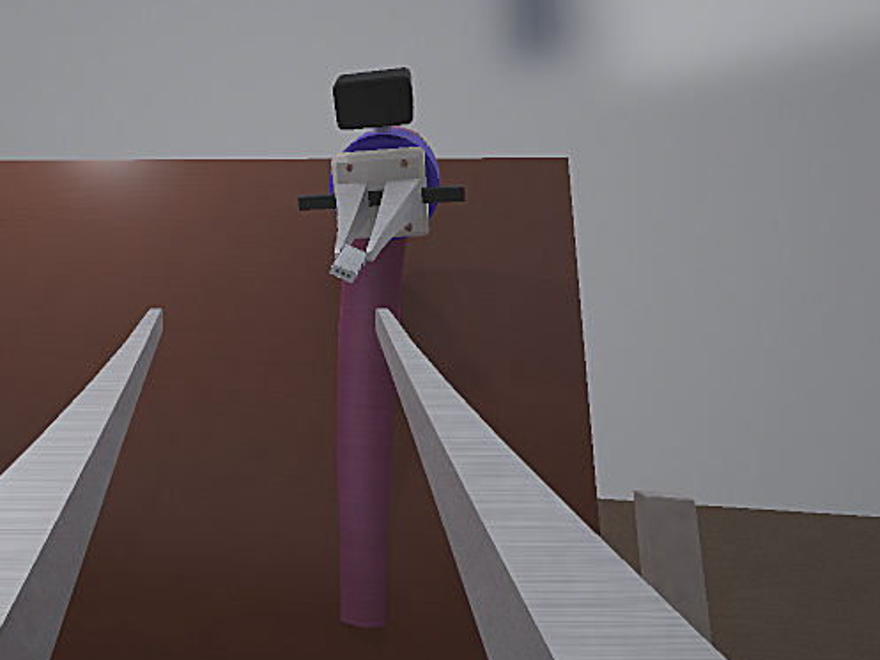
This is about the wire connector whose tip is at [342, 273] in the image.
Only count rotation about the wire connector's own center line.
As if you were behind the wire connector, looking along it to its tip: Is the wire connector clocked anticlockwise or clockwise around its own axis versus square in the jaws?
Anticlockwise
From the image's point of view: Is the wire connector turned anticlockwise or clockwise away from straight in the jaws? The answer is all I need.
Clockwise
